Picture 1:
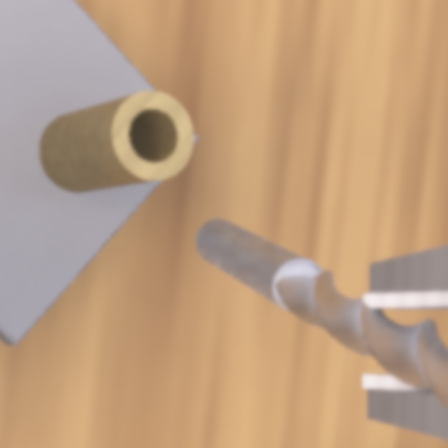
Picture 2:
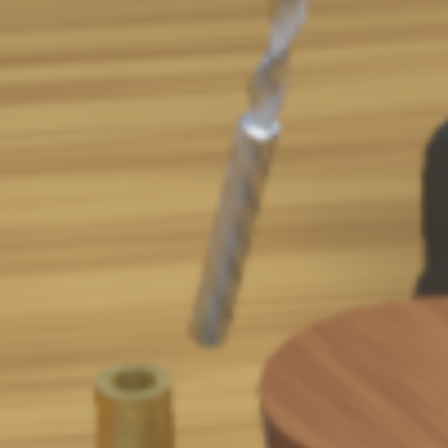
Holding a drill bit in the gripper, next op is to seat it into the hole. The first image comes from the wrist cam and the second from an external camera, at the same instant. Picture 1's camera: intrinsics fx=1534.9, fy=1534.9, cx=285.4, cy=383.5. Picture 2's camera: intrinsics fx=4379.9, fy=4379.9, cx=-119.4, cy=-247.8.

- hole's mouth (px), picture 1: [153, 135]
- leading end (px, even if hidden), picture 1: [217, 240]
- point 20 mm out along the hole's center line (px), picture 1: [242, 115]
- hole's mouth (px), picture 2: [133, 380]
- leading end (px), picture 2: [206, 338]
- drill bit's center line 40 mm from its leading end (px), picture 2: [271, 70]
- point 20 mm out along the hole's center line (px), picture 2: [128, 228]
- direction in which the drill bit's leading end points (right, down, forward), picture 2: [-0.15, 0.85, 0.51]
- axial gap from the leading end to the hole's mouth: 0.6 mm
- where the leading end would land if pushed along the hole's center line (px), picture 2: [206, 342]
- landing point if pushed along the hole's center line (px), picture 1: [214, 241]

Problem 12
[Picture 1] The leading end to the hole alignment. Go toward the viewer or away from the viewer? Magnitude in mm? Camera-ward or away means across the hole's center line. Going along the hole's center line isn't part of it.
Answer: toward, 5.2 mm

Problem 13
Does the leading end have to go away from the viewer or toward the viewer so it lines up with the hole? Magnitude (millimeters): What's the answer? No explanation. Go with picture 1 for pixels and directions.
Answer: toward, 5.2 mm

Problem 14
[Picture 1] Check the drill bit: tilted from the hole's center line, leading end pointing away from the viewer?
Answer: yes

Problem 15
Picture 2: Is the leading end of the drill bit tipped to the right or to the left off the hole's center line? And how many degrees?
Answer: left, 11.9 degrees

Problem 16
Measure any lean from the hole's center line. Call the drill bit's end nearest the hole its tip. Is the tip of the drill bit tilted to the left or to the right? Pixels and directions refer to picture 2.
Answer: The tip is tilted to the left.

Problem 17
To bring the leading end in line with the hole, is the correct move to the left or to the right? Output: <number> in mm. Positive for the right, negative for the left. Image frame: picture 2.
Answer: -8.9

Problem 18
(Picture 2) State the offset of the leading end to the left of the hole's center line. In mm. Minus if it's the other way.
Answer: -8.9

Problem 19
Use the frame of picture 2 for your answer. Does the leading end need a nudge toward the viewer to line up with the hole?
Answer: yes

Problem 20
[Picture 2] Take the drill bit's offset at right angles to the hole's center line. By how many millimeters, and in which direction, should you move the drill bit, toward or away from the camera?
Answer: 9.3 mm toward the camera
